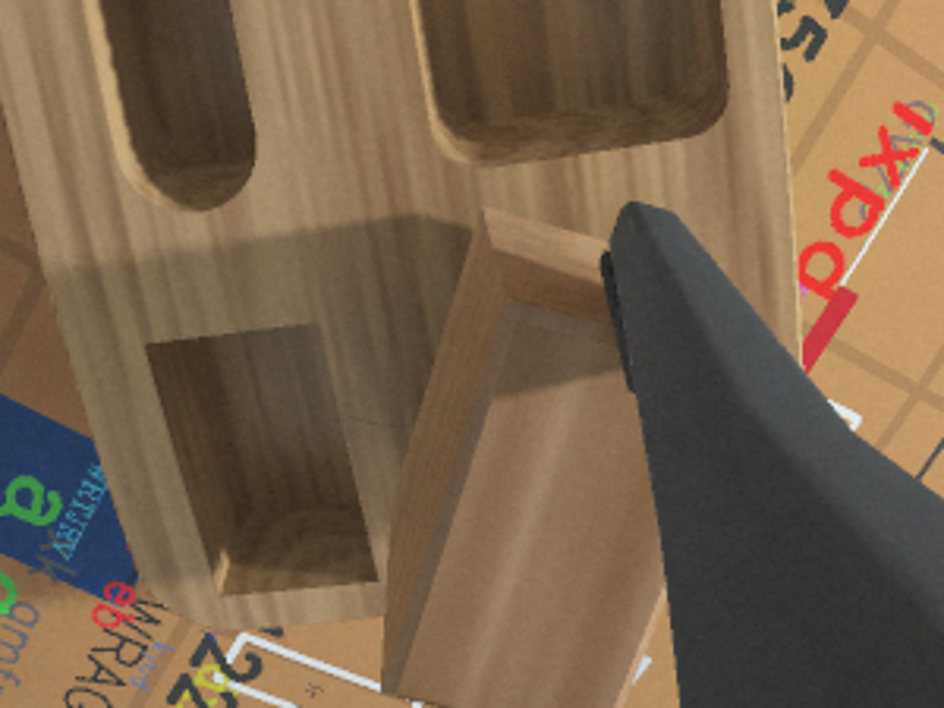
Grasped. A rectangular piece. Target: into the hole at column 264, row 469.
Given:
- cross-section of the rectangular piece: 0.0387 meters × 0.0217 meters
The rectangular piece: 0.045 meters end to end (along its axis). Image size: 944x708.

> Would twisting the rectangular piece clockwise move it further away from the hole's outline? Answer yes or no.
Yes
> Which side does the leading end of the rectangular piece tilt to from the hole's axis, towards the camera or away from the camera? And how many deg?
Away, 9 degrees
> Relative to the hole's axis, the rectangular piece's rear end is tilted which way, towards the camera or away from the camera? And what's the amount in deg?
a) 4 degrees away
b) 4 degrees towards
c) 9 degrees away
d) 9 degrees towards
d
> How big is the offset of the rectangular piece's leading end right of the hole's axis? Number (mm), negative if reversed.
30.6
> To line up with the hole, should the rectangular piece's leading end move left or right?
Left
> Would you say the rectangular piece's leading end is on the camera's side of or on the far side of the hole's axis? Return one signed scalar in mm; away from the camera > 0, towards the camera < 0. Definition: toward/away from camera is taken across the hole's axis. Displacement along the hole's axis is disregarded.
-19.8
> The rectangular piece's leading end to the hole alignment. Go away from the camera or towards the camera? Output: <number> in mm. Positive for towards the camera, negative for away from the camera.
-19.8
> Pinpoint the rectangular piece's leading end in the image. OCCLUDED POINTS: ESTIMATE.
(521, 381)
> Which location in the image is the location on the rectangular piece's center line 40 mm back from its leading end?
(556, 520)
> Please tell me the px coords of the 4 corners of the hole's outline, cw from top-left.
(143, 344), (318, 321), (379, 581), (219, 596)
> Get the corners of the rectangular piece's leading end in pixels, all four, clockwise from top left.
(488, 216), (644, 260), (552, 531), (403, 494)
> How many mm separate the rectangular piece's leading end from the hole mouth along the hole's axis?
4.8 mm
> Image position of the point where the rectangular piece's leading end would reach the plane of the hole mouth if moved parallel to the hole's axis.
(520, 363)
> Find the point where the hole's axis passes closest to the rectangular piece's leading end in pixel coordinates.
(259, 489)
